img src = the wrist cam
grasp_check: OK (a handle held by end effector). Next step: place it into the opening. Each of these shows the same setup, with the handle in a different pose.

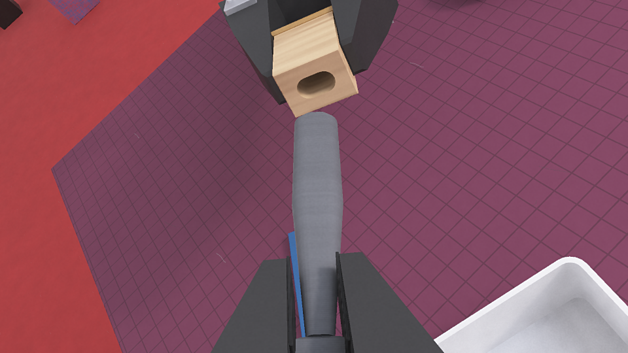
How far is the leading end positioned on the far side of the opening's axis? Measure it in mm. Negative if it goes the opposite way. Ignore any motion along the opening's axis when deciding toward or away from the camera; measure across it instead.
-3.6
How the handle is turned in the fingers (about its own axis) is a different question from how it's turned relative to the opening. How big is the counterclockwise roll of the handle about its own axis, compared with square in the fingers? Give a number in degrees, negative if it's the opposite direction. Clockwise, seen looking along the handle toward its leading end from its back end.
0
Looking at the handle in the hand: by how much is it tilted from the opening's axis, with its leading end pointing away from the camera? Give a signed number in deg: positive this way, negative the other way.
-1
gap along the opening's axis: 29.1 mm

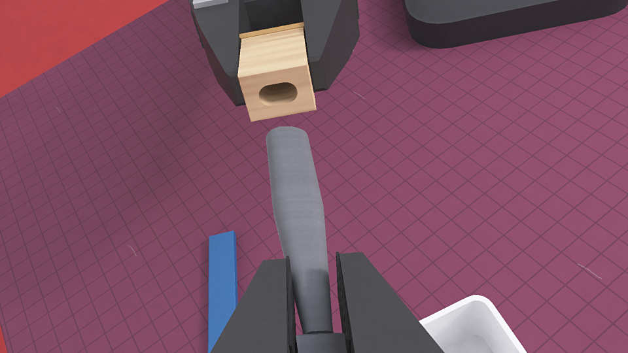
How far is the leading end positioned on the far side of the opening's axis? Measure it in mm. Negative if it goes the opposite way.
-2.3
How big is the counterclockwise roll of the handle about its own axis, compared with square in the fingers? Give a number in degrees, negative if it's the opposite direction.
-9
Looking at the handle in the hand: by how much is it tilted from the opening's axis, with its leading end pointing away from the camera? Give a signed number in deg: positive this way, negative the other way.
2
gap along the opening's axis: 31.7 mm

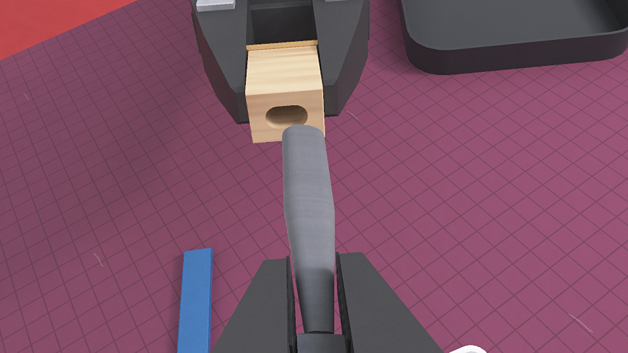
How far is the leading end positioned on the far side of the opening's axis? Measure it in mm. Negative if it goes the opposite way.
-0.2
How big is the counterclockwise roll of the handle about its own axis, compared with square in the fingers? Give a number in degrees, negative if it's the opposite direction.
-11
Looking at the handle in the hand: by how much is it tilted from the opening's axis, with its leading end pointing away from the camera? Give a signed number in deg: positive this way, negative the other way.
2
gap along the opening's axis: 10.3 mm

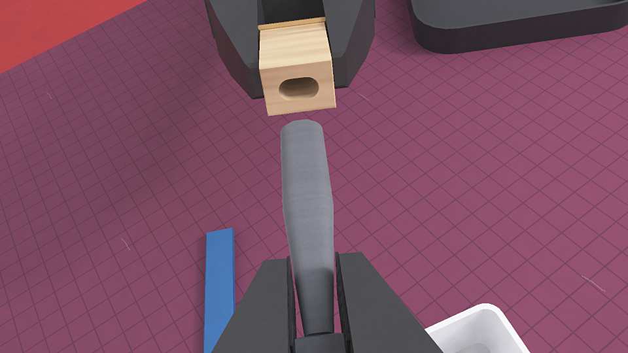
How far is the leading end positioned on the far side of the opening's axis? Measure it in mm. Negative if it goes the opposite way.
0.1
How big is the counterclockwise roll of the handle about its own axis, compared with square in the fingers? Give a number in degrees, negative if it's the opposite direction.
3
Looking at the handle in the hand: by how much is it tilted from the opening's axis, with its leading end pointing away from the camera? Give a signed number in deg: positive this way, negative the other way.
0
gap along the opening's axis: 26.6 mm

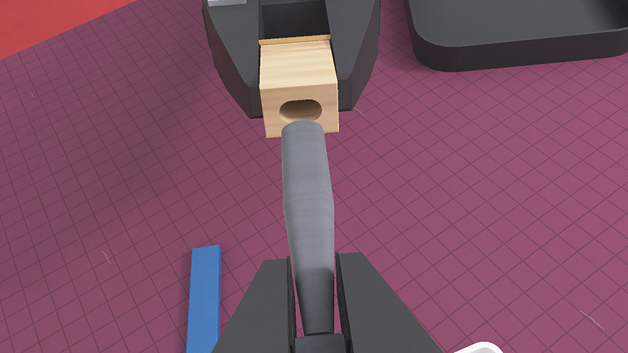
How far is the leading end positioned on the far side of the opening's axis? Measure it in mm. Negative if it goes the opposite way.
0.0
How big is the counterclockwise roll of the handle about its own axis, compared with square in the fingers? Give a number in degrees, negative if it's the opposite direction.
0
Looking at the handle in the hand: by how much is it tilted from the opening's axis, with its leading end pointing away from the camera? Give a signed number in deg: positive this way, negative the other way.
0
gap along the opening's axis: 10.3 mm

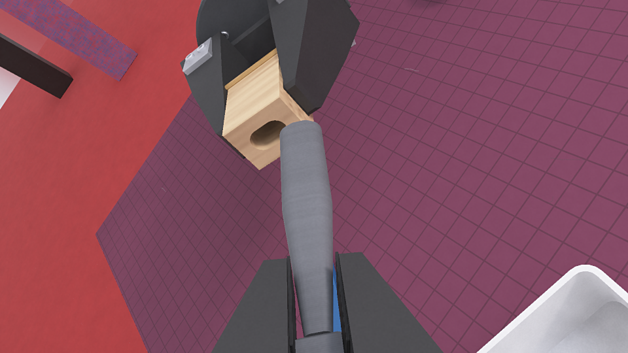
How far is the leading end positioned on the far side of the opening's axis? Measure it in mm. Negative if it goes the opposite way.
-10.5
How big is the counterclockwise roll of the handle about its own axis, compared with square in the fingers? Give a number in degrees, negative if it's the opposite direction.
9
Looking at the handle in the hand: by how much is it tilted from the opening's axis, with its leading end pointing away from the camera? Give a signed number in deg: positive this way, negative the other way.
0
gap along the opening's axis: 10.7 mm

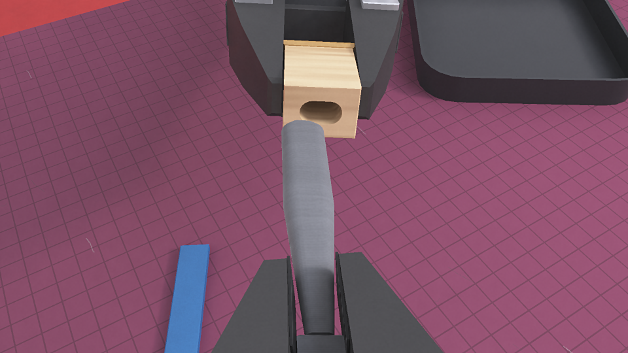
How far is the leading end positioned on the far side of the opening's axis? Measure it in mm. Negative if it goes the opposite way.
-0.7
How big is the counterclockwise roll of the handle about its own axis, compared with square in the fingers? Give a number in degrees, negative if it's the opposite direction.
-9
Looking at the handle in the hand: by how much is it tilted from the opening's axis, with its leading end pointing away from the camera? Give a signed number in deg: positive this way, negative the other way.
-2
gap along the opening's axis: 10.2 mm
